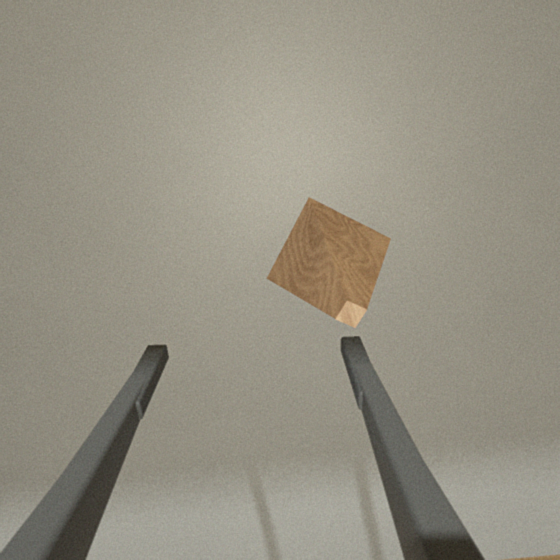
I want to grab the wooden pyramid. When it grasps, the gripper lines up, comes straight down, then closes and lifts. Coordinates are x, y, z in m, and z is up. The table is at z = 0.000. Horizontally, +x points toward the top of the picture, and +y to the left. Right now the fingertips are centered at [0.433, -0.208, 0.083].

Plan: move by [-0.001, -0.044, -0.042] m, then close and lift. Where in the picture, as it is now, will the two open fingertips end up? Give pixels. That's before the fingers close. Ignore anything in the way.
[277, 304] and [412, 298]

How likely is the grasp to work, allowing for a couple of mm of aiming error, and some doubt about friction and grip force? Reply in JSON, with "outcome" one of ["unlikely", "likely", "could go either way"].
{"outcome": "could go either way"}

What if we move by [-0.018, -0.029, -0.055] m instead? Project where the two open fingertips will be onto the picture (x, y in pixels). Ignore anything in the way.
[250, 322] and [373, 316]

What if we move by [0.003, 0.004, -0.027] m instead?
[173, 312] and [321, 306]
